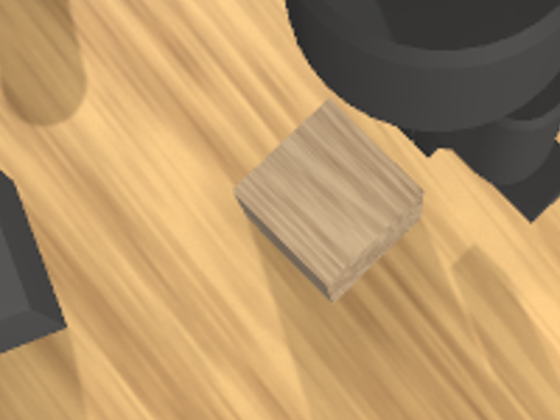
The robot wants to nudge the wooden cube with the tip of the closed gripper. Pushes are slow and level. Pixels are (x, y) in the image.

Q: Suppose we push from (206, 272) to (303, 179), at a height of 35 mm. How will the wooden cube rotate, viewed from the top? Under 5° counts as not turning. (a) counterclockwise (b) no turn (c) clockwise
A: c
